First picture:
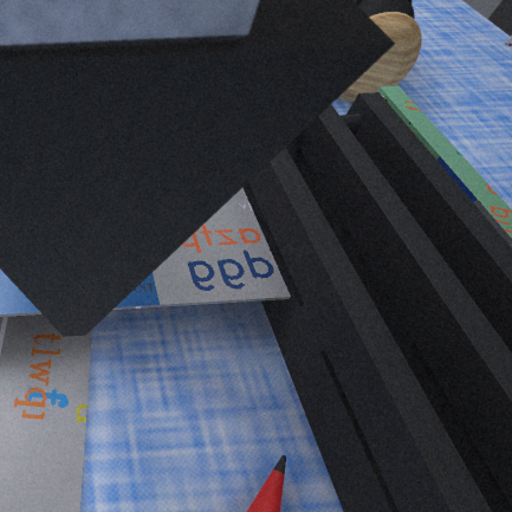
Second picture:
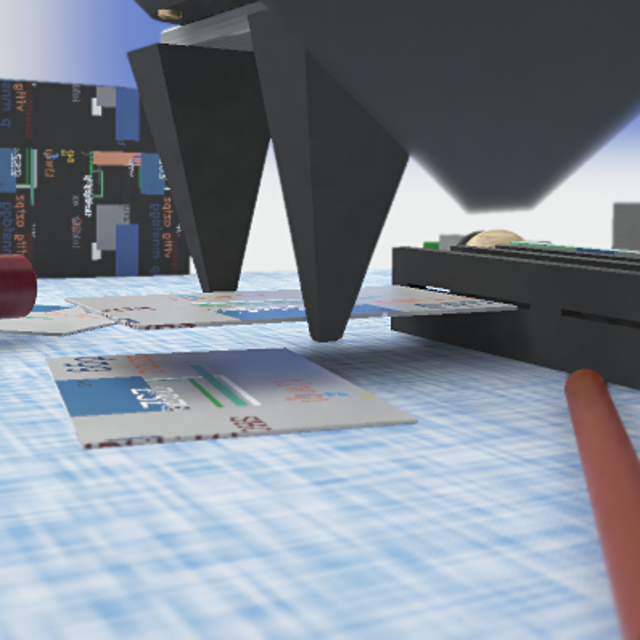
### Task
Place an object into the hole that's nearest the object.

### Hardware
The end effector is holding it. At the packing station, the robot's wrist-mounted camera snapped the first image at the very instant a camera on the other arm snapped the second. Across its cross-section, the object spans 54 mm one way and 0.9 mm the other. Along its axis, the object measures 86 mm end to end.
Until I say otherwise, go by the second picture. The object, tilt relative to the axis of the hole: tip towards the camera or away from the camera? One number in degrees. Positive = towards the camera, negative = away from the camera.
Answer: 0
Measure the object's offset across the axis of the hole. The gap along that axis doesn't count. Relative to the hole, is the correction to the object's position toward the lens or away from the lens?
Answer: Toward the lens
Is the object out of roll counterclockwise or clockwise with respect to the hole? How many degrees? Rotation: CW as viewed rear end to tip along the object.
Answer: 0°
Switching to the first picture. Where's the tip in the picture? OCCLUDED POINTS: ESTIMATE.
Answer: (253, 214)
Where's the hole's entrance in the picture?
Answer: (263, 219)
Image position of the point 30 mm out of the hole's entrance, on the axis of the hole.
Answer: (145, 225)
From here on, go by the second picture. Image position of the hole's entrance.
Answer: (463, 295)
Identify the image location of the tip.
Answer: (453, 296)
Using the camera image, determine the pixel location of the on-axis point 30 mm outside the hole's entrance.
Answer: (354, 300)
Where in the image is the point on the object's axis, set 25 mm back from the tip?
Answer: (363, 300)
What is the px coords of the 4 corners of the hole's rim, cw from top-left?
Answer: (409, 283), (527, 303), (527, 309), (409, 288)
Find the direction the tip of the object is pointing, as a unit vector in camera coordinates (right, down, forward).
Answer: [0.83, -0.02, 0.56]
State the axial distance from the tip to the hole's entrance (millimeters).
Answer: 1
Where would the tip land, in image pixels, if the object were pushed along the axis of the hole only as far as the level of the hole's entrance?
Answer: (458, 296)
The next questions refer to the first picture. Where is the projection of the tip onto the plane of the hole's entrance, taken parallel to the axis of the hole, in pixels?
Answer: (259, 213)
